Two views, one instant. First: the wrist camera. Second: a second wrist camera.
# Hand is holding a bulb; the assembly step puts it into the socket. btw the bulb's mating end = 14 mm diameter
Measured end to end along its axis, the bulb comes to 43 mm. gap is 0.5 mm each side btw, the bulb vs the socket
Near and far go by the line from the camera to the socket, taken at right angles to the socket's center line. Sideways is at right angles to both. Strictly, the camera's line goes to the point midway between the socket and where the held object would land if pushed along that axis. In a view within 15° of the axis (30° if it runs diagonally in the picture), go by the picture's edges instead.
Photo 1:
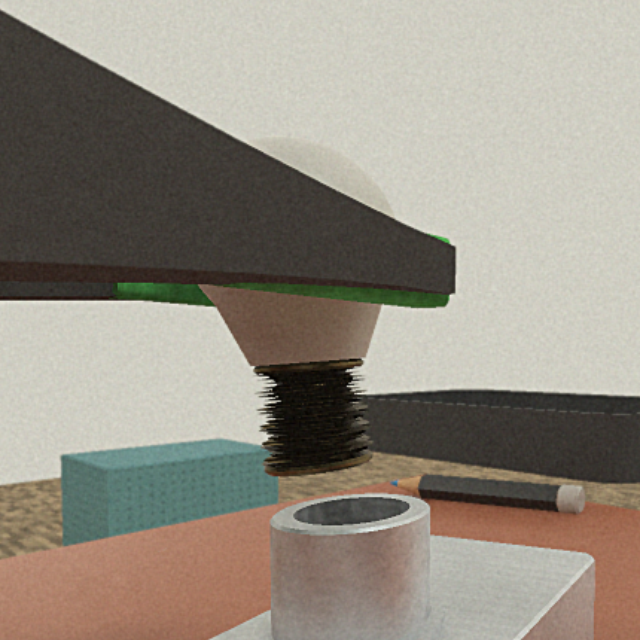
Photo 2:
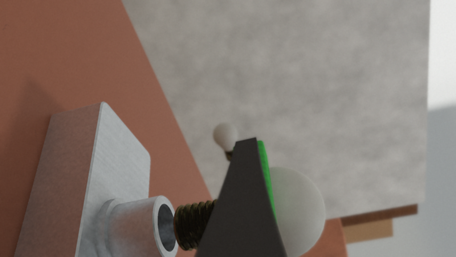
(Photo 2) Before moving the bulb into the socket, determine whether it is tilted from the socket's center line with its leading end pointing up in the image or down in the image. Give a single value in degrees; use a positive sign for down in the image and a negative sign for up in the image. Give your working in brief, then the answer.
Leading end at (182, 228)
30 mm back along its center line: (279, 212)
If it were straight, that would be at (279, 210)
The difference has a component of 1.8 px down in the image
At about 3.59 px/mm, that's 1.8 / 3.59 = 0.5 mm
Its back end leans asin(0.5 / 30) = 1° that way, so its leading end points up in the image
Final answer: -1
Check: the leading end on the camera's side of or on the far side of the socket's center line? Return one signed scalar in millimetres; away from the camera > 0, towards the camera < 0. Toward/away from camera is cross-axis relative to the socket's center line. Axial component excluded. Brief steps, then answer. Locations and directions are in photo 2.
Photo 2: leading end at (182, 228), socket at (167, 227)
Photo 1: leading end at (320, 465), socket at (353, 509)
Let g be the gap along the axis, d the offset away from photo 2's camera, and s the offset downward in photo 2
s ≈ 1.1 mm
In photo 2 it looks 4.5 mm out along the axis: 0.93 g + 0.37 d = 4.5
In photo 1 it looks -4.1 mm across the axis (right is positive): 0.96 d - 0.26 s = -4.1
Solving: g = 6.4 mm, d = -4.0 mm
Final answer: -4.0
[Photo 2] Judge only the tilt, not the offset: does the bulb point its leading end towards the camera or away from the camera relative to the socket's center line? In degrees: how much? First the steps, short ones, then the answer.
If it were straight, the bulb would be seen about 71° from end-on
It's seen about 66° from end-on
Its back end leans 71 - 66 = 5° towards the camera, so its leading end points away from the camera
Final answer: 5° away
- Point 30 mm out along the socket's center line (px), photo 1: (351, 290)
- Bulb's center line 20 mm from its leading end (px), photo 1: (305, 316)
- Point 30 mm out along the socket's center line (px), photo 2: (259, 210)
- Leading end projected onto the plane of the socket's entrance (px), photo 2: (163, 231)
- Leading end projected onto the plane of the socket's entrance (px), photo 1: (321, 512)
